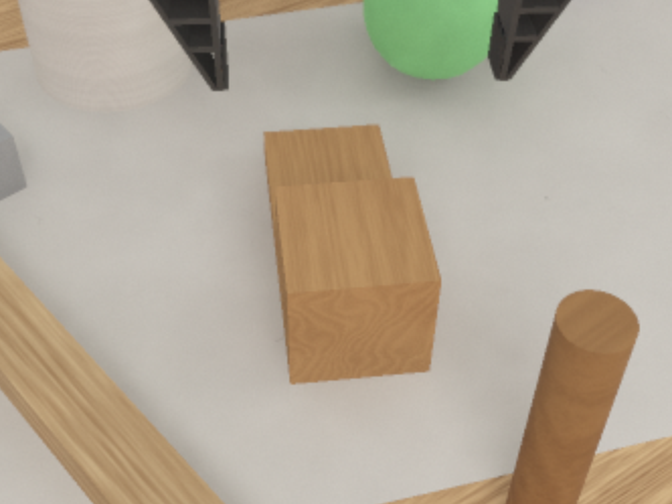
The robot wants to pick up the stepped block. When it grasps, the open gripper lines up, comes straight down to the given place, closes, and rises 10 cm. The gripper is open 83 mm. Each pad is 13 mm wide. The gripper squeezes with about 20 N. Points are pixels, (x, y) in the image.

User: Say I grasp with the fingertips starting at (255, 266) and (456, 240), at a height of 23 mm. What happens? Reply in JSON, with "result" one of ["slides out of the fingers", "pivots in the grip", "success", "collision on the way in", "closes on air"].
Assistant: {"result": "success"}
